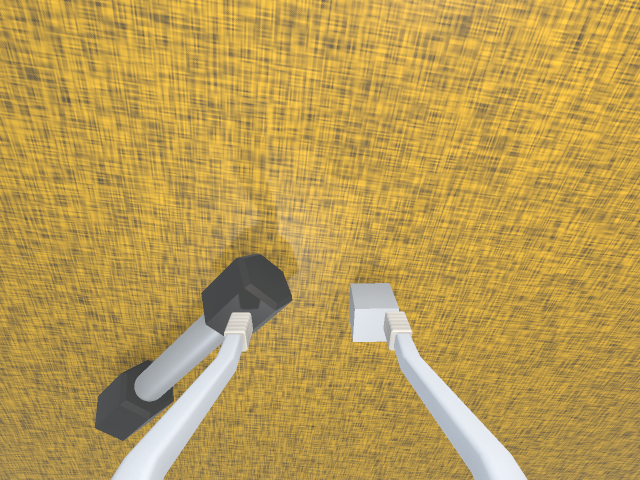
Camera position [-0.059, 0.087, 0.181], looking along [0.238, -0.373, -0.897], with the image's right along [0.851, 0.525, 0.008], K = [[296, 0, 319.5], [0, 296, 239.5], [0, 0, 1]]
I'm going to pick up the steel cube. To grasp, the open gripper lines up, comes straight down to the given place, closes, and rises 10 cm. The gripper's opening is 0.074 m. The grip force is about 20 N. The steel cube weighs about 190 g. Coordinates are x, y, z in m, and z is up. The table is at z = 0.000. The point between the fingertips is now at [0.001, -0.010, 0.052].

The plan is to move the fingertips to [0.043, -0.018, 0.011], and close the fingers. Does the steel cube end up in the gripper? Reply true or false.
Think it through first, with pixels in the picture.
Open fingertips: [310, 312] and [412, 312]
Their height above the table: 0.011 m
Way in: clear.
The fingers overlap it by 0.017 m from their tips.
Width at the pads: 0.028 m
Once gripped, the pads press on it head-on.
Weight: about 190 g
Center of mass: [371, 311], 0.003 m horizontally from the middle of where it's gripped
The pads can hold that.
Answer: true

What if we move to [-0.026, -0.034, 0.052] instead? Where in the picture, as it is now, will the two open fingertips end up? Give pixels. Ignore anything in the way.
[189, 329] and [320, 328]

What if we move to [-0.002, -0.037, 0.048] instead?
[228, 344] and [350, 343]

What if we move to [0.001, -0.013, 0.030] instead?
[257, 299] and [374, 298]

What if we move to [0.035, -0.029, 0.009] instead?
[292, 316] and [392, 316]
